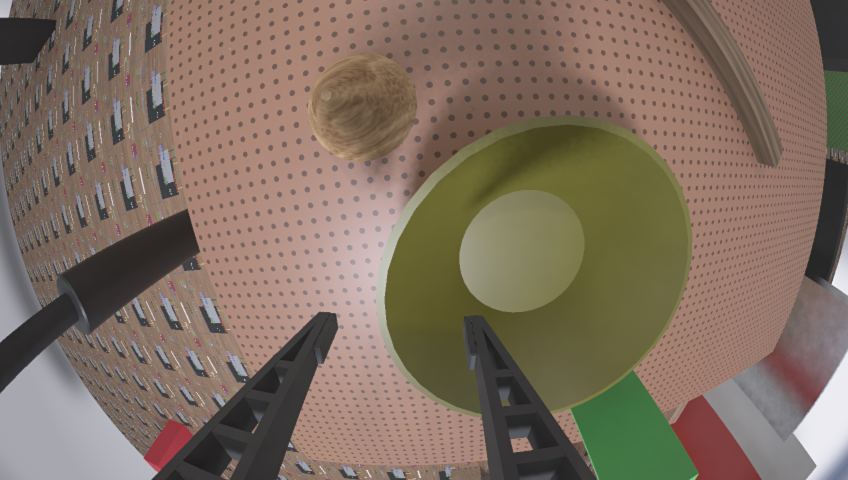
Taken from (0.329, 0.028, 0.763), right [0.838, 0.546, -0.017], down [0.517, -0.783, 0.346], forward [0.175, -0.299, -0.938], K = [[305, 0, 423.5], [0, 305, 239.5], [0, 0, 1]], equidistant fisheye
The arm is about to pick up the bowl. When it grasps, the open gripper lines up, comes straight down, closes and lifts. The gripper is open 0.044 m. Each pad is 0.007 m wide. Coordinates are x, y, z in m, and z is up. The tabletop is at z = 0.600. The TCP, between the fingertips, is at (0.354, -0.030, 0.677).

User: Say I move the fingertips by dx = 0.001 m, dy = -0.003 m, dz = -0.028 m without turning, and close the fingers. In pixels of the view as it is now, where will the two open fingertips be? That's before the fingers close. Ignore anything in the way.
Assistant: (352, 289) and (453, 291)

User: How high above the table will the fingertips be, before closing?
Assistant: 0.050 m

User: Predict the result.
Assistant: It swings in the fingers, since they grip too far from its center of mass.

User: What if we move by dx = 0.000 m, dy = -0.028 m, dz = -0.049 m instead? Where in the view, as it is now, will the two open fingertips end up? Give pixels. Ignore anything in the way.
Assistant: (339, 302) and (422, 304)

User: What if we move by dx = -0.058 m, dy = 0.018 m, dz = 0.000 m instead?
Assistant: (220, 195) and (338, 189)

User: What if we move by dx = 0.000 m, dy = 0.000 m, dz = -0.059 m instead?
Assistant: (367, 255) and (451, 255)

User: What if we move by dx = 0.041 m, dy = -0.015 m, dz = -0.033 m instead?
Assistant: (416, 341) and (504, 340)

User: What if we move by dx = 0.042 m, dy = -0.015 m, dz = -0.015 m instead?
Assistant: (416, 367) and (512, 364)

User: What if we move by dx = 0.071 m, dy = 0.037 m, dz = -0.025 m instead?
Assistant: (536, 301) and (616, 296)

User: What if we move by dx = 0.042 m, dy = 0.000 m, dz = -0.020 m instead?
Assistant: (436, 338) and (532, 335)

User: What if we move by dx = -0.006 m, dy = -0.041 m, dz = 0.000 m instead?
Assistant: (288, 373) and (389, 382)
